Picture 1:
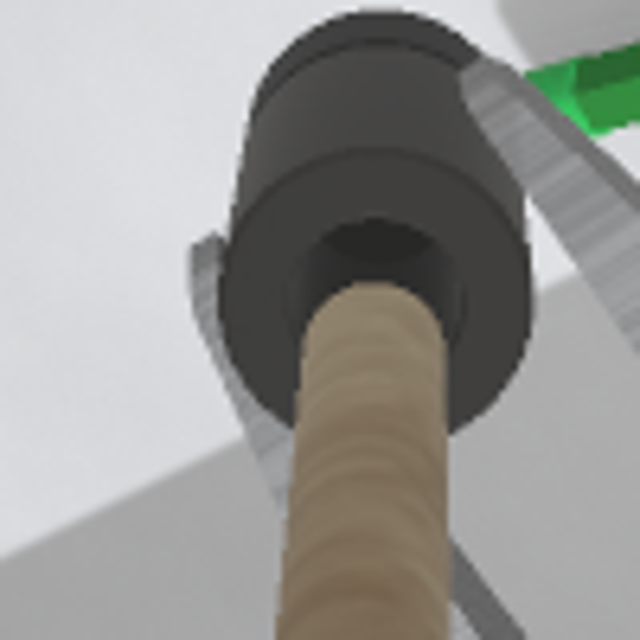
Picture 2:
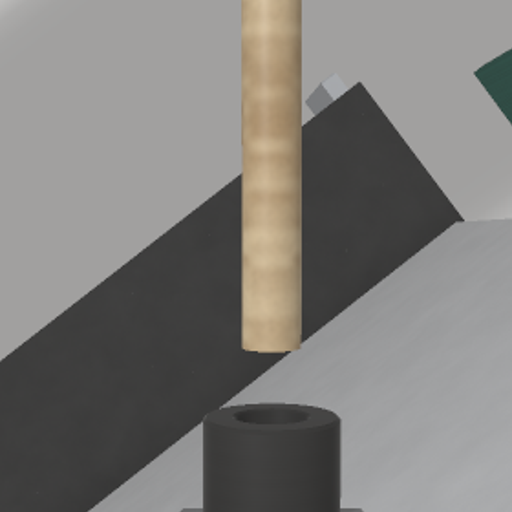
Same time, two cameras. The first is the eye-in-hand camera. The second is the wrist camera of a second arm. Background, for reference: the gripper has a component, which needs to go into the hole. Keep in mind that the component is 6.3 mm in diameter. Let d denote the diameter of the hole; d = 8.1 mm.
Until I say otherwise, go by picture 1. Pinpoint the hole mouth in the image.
(375, 303)
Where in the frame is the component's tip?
(373, 351)
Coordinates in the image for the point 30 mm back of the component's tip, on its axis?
(364, 600)
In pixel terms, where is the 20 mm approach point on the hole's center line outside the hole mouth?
(370, 443)
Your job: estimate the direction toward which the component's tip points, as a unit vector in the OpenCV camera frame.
[0.01, -0.16, 0.99]
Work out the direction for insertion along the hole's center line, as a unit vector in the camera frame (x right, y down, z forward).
[0.01, -0.16, 0.99]
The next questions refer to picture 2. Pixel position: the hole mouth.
(271, 416)
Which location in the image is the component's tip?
(271, 347)
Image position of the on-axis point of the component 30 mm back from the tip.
(271, 64)
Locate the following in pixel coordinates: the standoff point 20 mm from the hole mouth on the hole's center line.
(271, 230)
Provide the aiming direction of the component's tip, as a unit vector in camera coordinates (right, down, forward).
[0.00, 1.00, 0.09]
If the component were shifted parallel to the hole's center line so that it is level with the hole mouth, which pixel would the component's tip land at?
(271, 416)
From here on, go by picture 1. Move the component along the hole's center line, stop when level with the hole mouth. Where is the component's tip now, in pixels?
(375, 303)
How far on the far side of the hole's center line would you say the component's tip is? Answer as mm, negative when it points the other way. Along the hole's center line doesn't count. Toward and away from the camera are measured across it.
0.0
